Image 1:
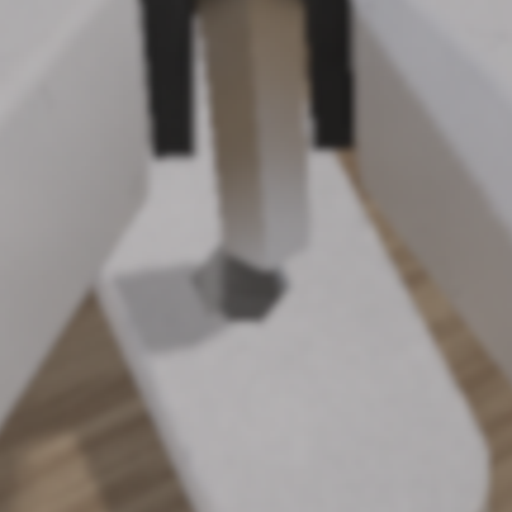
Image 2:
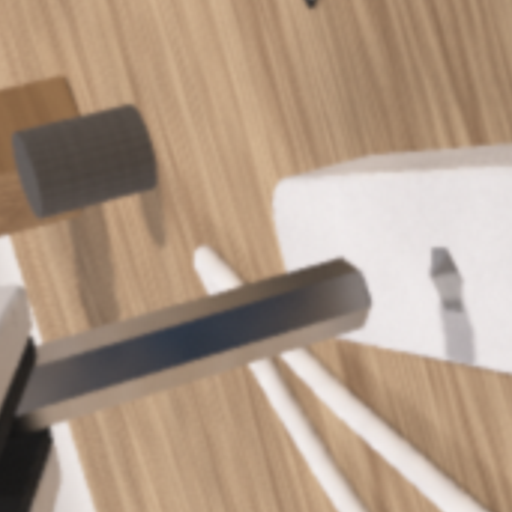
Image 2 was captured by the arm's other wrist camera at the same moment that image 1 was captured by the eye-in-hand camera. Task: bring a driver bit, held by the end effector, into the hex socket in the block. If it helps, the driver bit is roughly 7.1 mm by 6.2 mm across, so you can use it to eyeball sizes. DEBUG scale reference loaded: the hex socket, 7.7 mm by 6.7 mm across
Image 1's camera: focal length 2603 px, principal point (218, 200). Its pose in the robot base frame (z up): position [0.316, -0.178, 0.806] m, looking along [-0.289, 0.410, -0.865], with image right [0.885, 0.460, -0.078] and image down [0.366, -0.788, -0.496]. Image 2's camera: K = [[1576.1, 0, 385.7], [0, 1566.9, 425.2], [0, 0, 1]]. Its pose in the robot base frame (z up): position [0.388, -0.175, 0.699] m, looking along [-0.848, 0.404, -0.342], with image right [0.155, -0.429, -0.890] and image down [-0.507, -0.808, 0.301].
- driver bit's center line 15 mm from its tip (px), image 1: (258, 126)
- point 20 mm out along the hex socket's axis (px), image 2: (261, 335)
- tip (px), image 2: (356, 291)
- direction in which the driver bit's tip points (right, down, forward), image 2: [0.87, -0.30, 0.40]
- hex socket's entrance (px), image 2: (446, 279)
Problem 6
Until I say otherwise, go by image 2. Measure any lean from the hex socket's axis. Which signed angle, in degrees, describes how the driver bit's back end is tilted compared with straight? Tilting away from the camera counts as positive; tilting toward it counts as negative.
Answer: -3°
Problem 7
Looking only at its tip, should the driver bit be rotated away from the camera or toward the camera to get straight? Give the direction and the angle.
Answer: Toward the camera, 3°
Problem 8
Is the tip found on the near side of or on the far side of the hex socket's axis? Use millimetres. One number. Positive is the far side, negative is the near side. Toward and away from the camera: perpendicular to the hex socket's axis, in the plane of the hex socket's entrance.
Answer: -2.4
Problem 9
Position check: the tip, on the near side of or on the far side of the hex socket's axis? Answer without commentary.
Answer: near side
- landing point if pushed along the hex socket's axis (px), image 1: (274, 296)
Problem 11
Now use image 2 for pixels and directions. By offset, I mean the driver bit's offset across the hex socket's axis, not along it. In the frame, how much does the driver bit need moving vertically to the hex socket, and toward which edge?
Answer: 1.4 mm, toward the bottom edge
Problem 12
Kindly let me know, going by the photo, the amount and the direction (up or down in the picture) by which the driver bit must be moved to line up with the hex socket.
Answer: Down, 1.4 mm
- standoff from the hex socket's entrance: 10.3 mm
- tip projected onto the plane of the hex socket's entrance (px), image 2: (451, 262)
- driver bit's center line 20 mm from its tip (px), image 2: (162, 349)
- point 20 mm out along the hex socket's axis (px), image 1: (220, 143)
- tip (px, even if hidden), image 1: (266, 228)
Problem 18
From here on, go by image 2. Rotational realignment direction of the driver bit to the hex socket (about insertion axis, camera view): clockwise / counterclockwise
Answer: counterclockwise
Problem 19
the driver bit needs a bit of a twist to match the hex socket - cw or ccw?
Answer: ccw
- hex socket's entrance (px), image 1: (241, 282)
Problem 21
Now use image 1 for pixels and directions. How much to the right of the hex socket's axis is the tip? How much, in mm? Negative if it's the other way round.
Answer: 2.3
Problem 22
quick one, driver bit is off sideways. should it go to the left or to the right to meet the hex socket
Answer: to the left
